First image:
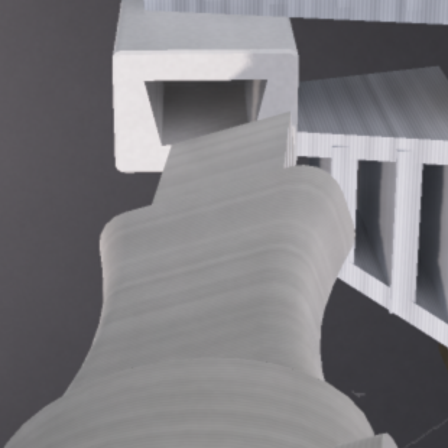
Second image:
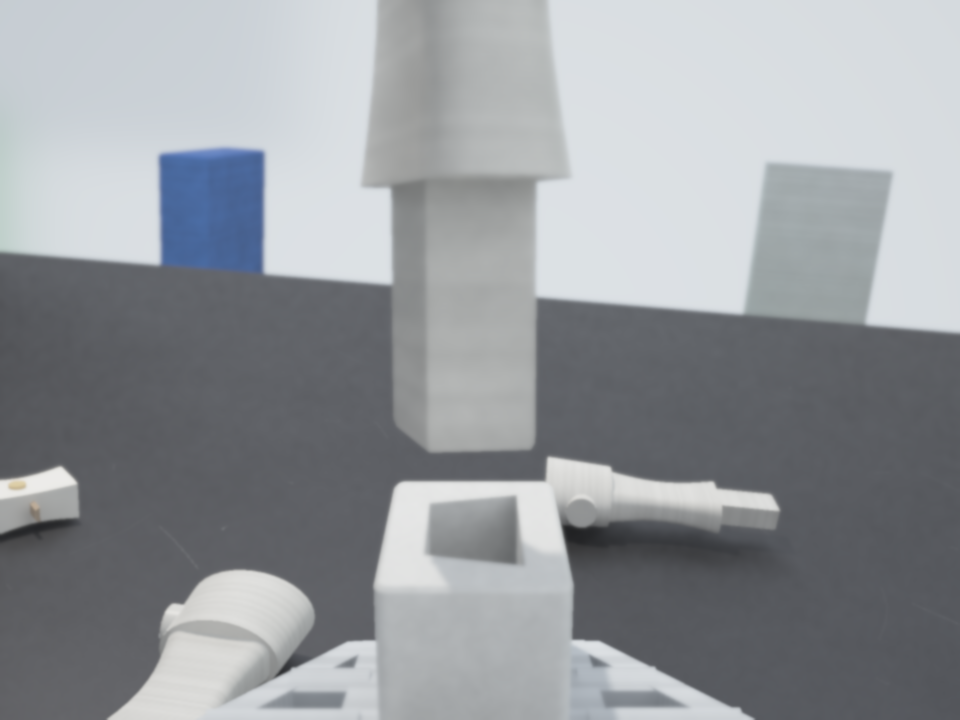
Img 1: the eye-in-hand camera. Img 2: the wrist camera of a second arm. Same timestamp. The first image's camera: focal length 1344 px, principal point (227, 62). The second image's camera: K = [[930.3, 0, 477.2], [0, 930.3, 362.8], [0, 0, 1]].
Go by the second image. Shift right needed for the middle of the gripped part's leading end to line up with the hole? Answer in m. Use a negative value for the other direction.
0.0015
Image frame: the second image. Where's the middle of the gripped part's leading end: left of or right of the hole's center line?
left
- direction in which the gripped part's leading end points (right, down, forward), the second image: [0.00, 0.99, 0.14]
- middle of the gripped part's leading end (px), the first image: (242, 157)
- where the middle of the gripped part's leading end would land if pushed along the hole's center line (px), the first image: (239, 123)
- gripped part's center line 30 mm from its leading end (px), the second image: (455, 68)
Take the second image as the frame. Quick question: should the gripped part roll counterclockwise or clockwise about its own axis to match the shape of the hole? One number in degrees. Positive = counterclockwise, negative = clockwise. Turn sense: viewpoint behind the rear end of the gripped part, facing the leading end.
-19
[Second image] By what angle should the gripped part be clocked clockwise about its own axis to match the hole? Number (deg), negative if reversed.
19
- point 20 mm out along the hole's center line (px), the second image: (473, 314)
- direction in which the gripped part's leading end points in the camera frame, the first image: [0.09, -0.34, 0.94]
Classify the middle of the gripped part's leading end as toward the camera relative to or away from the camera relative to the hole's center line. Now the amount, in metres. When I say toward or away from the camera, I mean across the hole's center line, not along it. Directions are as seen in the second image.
toward, 0.0041 m
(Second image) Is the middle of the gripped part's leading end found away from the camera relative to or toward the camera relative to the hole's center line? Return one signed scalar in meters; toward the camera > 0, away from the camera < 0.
0.0041
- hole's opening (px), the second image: (473, 527)
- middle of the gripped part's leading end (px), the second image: (456, 434)
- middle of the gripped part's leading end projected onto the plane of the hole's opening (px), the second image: (457, 547)
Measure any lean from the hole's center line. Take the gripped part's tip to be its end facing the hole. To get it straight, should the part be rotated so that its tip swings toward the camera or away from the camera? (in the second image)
Away from the camera
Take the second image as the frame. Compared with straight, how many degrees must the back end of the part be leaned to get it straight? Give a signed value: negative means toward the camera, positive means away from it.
-7°
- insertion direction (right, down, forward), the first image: [-0.03, -0.34, 0.94]
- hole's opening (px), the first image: (205, 112)
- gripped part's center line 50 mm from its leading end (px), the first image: (193, 403)
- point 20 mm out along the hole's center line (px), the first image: (208, 181)
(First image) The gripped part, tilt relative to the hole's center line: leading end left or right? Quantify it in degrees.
right, 7°
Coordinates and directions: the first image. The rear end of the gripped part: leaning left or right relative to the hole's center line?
left
